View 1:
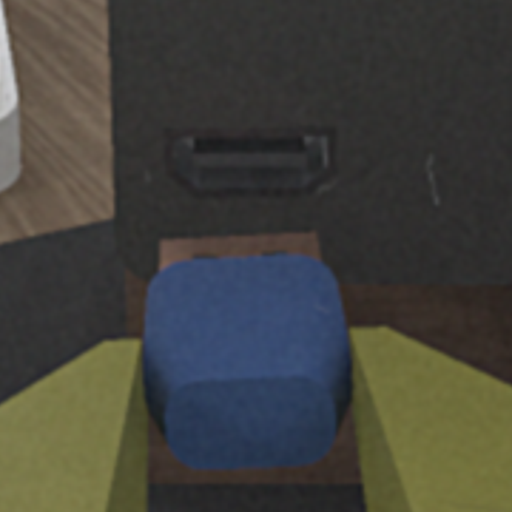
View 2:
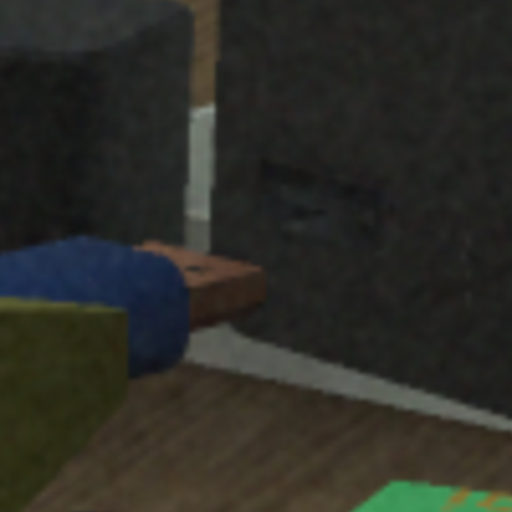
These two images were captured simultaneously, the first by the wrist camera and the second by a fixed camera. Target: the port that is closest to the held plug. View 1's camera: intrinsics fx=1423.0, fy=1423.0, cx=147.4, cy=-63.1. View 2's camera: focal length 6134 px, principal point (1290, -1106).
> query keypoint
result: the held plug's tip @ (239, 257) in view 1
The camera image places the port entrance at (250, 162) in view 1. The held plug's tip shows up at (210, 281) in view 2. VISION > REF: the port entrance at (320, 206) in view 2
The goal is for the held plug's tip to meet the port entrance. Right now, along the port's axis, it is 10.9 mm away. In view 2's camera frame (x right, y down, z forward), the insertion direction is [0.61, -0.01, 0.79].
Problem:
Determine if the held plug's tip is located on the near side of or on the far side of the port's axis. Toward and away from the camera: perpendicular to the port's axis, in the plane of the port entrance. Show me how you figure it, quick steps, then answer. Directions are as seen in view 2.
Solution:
View 2: leading end at (210, 281), port at (320, 206)
View 1: leading end at (239, 257), port at (250, 162)
Let g be the gap along the axis, d the offset away from view 2's camera, and s the offset downward in view 2
s ≈ 3.9 mm
In view 2 it looks 10.1 mm out along the axis: 0.74 g + 0.67 d = 10.1
In view 1 it looks -1.8 mm across the axis (right is positive): -0.96 d + 0.28 s = -1.8
Solving: g = 10.9 mm, d = 3.0 mm
Answer: far side
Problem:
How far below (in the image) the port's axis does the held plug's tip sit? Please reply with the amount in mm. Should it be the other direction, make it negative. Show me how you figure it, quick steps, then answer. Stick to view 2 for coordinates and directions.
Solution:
Leading end at (210, 281), port at (320, 206)
Gap along the axis ≈ 10.9 mm
Pushed straight in, it lands at (306, 257)
Its miss has a component of 46.5 px toward the bottom of the picture
Scale that way ≈ 11.97 px/mm
Offset = 46.5 / 11.97 = 3.9 mm
Answer: 3.9
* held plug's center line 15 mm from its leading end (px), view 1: (245, 342)
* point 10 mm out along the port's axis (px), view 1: (254, 205)
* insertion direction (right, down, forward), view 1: [0.03, -0.24, 0.97]
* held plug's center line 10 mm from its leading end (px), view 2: (118, 304)
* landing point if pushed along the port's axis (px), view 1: (236, 207)
